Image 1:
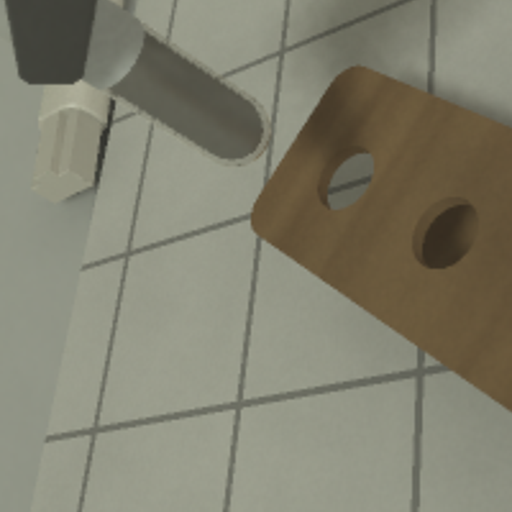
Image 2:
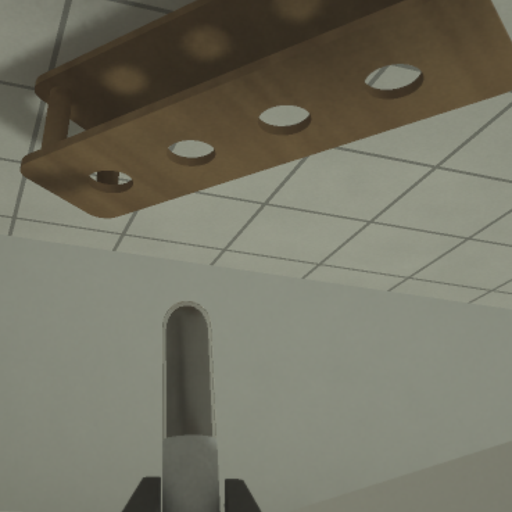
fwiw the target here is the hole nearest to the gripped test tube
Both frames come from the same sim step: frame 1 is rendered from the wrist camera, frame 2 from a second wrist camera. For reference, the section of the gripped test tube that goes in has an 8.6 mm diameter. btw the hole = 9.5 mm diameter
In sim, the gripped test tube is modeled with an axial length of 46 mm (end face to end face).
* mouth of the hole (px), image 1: [444, 232]
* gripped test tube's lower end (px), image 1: [257, 145]
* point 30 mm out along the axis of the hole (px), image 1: [278, 113]
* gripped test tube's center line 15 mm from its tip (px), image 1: [164, 84]
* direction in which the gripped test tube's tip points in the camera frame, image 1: [0.74, 0.49, 0.46]
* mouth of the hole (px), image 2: [191, 153]
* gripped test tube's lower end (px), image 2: [186, 302]
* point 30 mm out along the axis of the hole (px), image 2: [188, 305]
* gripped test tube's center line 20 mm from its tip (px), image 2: [189, 423]
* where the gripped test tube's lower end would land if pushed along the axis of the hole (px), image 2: [189, 167]
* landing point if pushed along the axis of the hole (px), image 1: [409, 250]
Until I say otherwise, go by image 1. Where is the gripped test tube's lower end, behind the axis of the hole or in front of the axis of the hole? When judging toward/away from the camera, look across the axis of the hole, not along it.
behind
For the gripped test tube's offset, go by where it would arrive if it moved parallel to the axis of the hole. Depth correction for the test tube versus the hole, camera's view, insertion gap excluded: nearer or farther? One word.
nearer
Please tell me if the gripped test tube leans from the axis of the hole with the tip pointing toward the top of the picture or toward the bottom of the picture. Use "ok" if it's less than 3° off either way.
ok
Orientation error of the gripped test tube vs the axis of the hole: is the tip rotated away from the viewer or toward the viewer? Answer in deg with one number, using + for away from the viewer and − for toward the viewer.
2.2
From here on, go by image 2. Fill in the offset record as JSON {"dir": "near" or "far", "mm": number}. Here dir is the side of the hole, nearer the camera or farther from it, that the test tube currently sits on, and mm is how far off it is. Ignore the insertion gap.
{"dir": "far", "mm": 5.1}
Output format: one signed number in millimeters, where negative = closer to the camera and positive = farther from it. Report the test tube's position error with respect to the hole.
5.1
